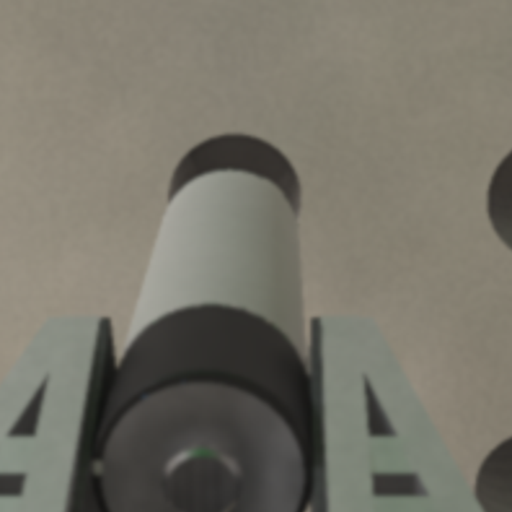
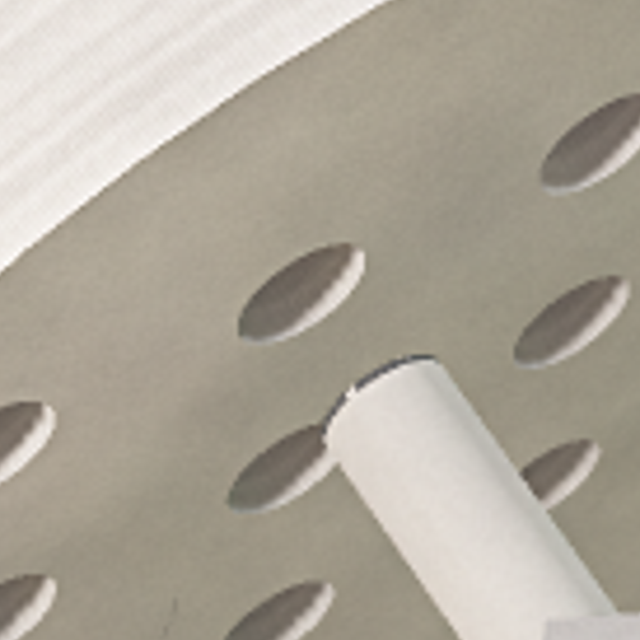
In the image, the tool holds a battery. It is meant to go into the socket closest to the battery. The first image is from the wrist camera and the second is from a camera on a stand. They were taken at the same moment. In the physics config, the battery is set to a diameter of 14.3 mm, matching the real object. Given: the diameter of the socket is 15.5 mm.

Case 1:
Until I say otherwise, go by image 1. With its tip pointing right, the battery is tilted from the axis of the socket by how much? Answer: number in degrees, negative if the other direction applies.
0
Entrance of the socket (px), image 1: (235, 199)
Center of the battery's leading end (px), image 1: (230, 234)
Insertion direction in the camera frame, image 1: [0.00, -0.24, 0.97]
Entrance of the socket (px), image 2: (301, 294)
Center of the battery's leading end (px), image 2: (378, 397)
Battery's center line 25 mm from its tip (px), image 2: (511, 586)
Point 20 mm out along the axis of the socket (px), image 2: (404, 441)
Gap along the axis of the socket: 14 mm
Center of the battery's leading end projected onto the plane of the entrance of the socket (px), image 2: (305, 292)
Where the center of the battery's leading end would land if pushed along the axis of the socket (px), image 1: (235, 195)
